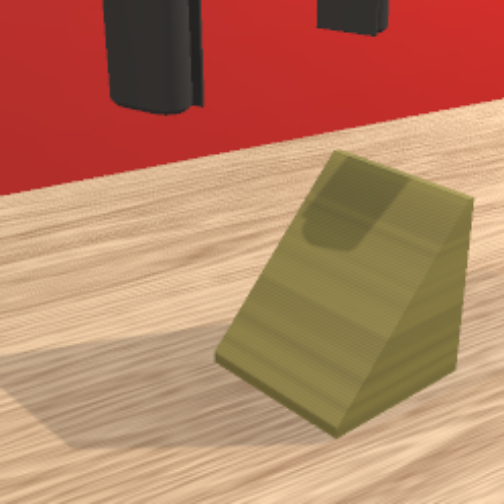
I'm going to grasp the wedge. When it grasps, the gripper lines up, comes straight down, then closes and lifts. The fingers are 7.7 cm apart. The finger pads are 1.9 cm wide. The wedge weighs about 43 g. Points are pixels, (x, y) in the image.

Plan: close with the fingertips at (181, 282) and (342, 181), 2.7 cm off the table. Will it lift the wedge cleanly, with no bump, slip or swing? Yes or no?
No
